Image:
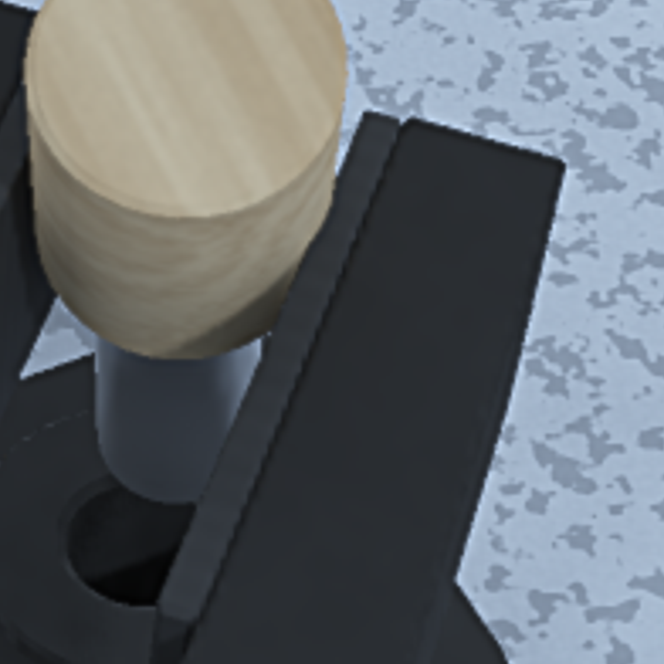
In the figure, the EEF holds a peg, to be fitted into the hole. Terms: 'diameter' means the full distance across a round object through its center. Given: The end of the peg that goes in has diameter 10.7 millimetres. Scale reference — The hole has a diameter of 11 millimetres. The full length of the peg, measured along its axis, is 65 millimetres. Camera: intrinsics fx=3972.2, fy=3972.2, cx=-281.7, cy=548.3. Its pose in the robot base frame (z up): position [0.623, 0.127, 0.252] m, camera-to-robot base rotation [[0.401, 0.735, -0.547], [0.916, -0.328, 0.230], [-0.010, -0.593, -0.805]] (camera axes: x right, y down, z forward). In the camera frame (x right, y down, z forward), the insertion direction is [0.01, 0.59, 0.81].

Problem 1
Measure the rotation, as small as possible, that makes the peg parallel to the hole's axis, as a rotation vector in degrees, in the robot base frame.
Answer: [-13, -16, 0]

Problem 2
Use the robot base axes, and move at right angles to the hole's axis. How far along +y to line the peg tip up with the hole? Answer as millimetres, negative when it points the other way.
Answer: -1
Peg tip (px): [174, 429]

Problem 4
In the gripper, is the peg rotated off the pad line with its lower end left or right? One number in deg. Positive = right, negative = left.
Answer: -3

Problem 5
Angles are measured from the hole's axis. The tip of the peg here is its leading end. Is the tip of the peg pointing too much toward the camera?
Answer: No

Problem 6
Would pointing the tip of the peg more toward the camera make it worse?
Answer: No

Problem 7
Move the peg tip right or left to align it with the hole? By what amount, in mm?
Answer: 1 mm left

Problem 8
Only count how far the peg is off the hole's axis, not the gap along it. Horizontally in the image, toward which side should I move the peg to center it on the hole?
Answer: The left.
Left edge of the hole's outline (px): [66, 529]
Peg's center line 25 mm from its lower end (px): [178, 309]
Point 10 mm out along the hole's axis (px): [153, 454]
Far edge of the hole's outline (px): [150, 479]

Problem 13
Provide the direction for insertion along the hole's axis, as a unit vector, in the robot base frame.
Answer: [0.00, 0.00, -1.00]
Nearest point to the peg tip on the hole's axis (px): [157, 424]
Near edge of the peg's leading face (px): [166, 502]
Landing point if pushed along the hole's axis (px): [159, 543]
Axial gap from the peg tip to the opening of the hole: 13 mm
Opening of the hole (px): [142, 539]

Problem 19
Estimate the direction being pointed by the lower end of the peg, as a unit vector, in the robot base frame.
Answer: [-0.28, 0.22, -0.93]

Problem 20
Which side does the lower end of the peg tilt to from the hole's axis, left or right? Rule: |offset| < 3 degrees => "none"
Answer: none
